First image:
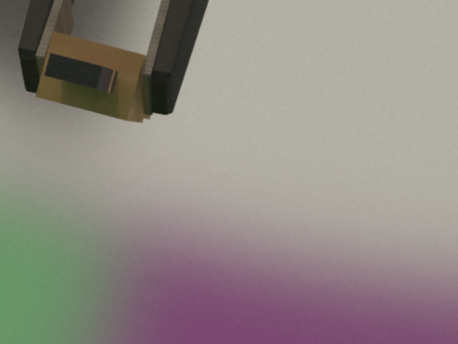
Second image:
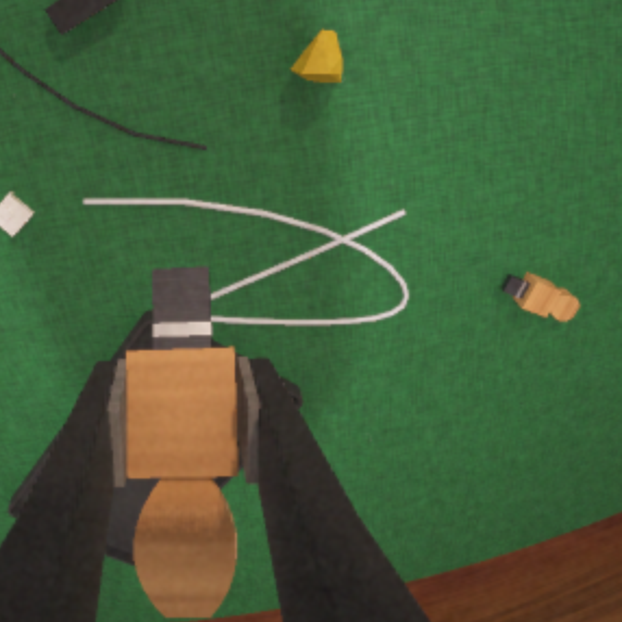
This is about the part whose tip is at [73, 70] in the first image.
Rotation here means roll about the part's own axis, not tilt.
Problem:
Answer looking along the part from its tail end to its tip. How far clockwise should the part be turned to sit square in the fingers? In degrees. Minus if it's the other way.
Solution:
5.1
